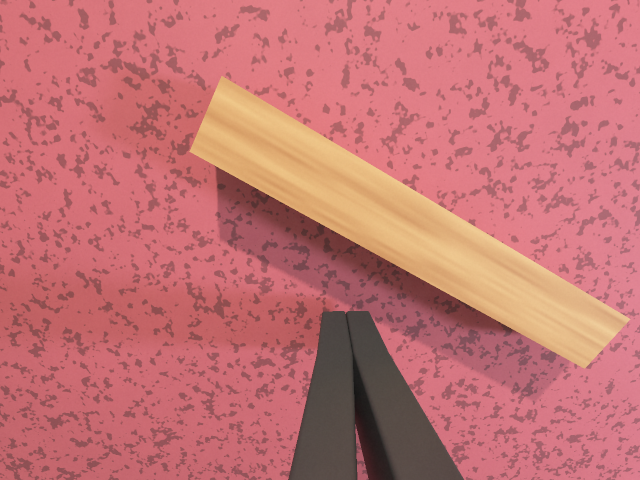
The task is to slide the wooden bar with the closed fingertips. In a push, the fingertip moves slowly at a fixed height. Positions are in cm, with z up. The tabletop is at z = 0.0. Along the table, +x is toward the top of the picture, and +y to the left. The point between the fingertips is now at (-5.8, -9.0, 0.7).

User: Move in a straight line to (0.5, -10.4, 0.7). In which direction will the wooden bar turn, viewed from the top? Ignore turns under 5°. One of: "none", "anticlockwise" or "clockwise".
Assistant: clockwise
